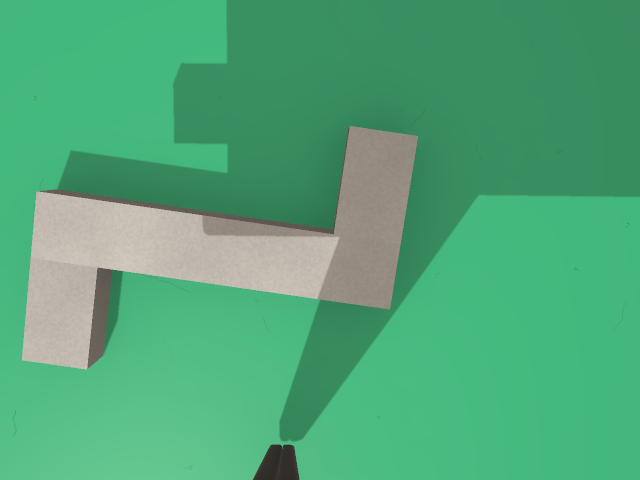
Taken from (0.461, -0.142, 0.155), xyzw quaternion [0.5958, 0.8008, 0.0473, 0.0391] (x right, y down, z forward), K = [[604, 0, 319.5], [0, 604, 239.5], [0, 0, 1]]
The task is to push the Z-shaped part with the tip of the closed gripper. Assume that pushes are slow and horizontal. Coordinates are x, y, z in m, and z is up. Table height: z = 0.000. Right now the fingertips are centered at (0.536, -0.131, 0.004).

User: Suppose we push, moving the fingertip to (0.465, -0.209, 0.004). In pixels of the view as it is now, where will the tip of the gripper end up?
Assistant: (56, 101)

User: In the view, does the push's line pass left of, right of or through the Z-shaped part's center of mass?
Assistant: Left of it

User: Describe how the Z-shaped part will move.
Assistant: It slides, and turns clockwise by about 35° (seen from above).
